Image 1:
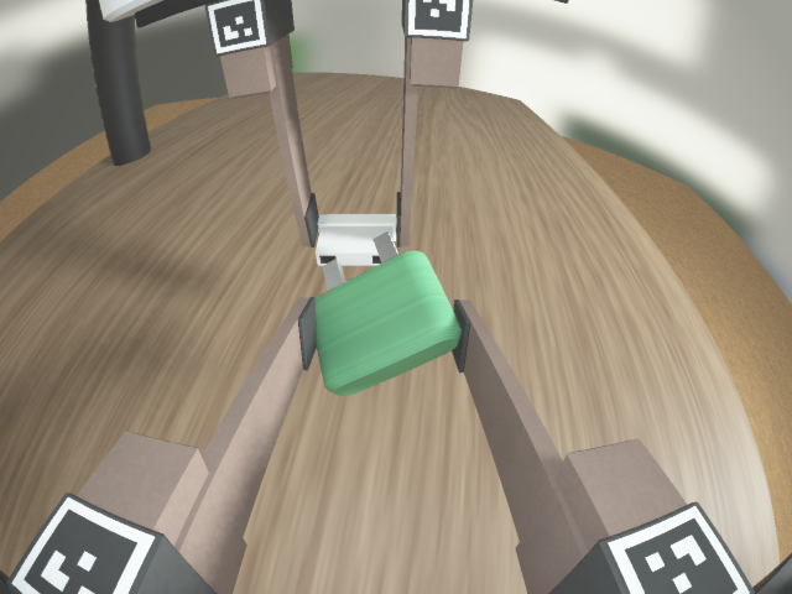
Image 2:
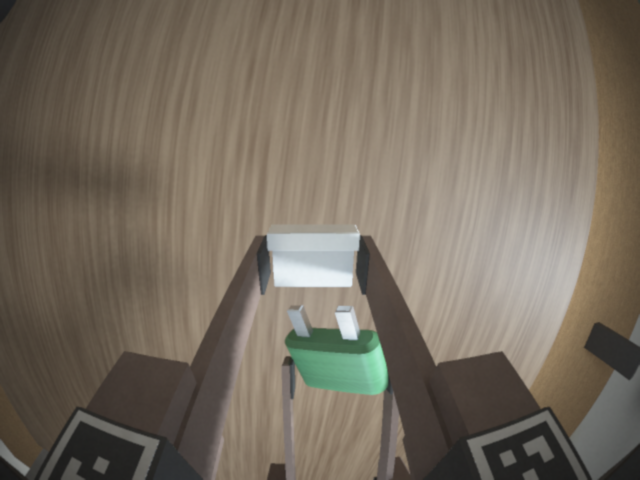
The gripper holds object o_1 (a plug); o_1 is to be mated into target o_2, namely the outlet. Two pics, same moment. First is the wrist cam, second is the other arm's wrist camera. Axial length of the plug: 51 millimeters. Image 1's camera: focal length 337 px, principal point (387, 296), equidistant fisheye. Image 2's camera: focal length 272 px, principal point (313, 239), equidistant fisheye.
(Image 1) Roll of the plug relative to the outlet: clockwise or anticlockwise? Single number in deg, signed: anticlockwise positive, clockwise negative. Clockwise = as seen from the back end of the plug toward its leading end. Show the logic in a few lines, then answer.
Across its leading end, its midline runs from (324, 268) to (389, 233)
Matched to the outlet, that would run from (319, 258) to (392, 243)
So it's rolled about 23° anticlockwise
Answer: 23
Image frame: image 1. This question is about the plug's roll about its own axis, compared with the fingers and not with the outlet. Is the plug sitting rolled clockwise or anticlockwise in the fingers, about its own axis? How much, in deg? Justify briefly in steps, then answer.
Across its leading end, its midline runs from (324, 268) to (389, 233)
Square in the fingers, that would run from (319, 258) to (392, 244)
So it's rolled about 24° anticlockwise
Answer: Anticlockwise, 24°
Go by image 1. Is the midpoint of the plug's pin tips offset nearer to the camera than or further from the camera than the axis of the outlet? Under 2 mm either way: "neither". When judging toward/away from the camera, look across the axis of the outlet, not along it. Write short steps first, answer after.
Image 1: leading end at (356, 251), outlet at (354, 259)
Image 2: leading end at (318, 308), outlet at (313, 281)
Let g be the gap along the axis, d the offset away from image 1's camera, and s the offset to the right in image 1
s ≈ 0.4 mm
In image 1 it looks -3.2 mm out along the axis: 0.72 g + 0.69 d = -3.2
In image 2 it looks 10.6 mm out along the axis: 0.87 g - 0.49 d - 0.07 s = 10.6
Solving: g = 6.0 mm, d = -10.9 mm
Answer: Nearer
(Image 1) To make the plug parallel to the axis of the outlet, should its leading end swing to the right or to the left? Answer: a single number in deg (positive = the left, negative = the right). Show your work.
Leading end at (356, 251)
50 mm back along its center line: (394, 368)
If it were straight, that would be at (345, 373)
The difference has a component of 48.2 px to the right
At about 3.42 px/mm, that's 48.2 / 3.42 = 14.1 mm
Its back end leans asin(14.1 / 50) = 16° that way, so its leading end points to the left
Answer: -16
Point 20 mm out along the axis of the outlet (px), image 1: (350, 297)
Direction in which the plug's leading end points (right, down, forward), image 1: [-0.27, -0.76, 0.58]
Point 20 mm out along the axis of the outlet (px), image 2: (313, 319)
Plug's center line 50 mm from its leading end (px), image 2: (345, 382)
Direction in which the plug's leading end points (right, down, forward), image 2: [-0.28, -0.89, -0.35]
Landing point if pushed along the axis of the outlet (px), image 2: (318, 295)
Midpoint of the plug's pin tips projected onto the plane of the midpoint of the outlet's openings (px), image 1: (357, 240)
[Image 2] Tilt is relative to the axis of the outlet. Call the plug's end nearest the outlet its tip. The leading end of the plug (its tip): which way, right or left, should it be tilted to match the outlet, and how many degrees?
Right, 16°
